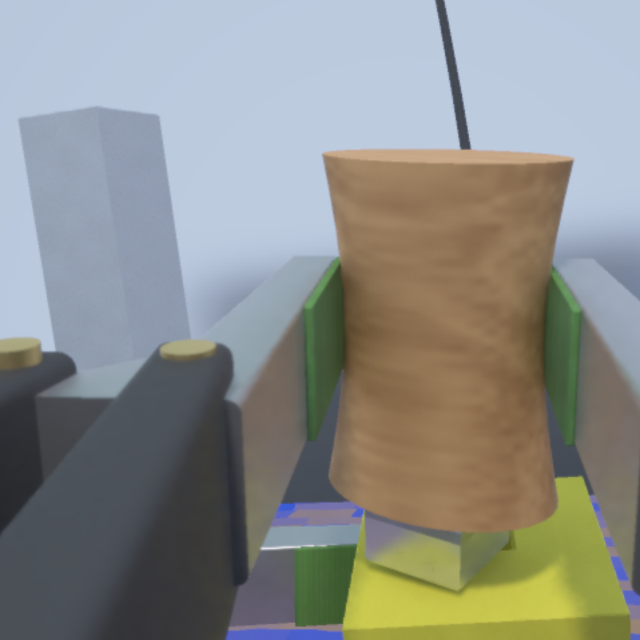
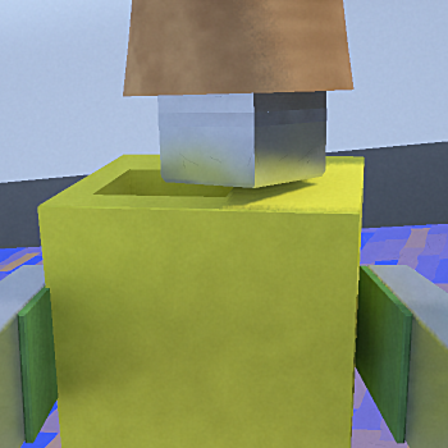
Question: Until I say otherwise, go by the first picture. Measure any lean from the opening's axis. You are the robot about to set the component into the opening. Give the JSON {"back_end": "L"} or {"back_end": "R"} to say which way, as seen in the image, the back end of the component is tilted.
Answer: {"back_end": "R"}

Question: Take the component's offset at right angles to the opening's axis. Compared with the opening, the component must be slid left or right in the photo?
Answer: Right

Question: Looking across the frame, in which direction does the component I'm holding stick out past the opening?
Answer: To the left.

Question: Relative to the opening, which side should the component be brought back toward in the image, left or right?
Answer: Right

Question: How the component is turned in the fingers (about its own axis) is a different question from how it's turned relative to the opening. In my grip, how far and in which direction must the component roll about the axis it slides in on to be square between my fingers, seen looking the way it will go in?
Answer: 30° counterclockwise

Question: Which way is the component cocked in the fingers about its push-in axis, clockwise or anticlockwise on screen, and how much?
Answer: clockwise, 30°

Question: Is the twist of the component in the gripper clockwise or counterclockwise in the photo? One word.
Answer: clockwise

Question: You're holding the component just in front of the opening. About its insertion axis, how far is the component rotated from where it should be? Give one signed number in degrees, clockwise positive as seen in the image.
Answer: +30°

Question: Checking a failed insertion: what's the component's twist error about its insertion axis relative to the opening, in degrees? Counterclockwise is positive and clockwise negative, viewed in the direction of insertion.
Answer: -30°

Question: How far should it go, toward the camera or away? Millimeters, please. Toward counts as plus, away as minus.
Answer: -10.9 mm
